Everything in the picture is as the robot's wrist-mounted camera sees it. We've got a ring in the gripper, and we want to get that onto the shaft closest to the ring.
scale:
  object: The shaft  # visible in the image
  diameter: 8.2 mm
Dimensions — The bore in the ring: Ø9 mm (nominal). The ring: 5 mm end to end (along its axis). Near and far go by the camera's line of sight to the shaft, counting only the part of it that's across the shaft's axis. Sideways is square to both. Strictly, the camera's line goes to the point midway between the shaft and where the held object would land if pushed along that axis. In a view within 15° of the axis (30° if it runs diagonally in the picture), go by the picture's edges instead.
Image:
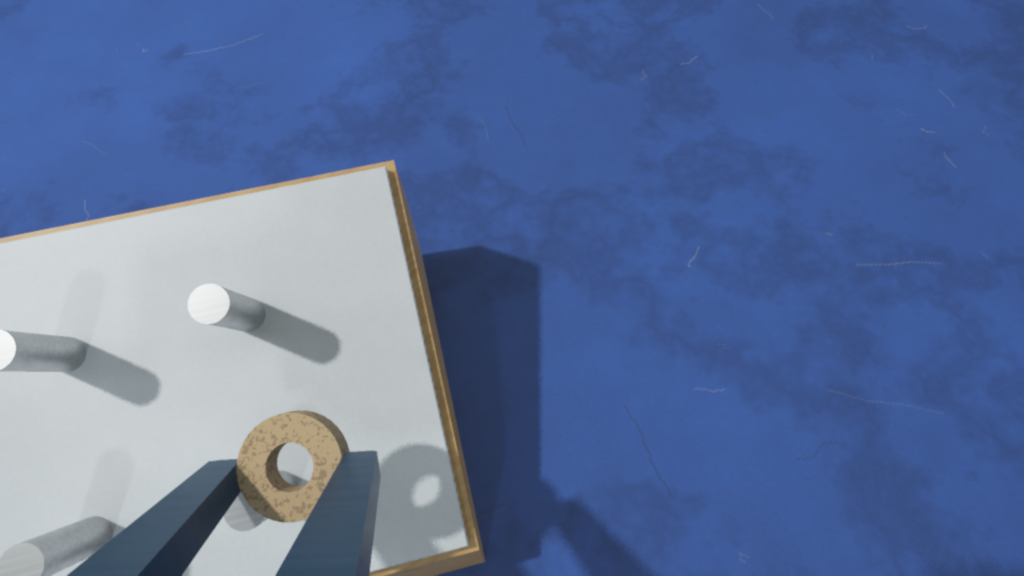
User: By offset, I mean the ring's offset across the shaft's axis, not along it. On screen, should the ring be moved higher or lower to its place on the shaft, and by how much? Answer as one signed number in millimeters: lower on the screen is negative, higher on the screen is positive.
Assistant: -2.8 mm

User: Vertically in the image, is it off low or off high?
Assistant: High

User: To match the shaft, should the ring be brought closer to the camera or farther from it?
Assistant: Farther

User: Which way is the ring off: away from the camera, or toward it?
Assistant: toward

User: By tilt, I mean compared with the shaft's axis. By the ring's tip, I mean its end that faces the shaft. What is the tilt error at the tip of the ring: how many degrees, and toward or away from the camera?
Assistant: 7° toward the camera
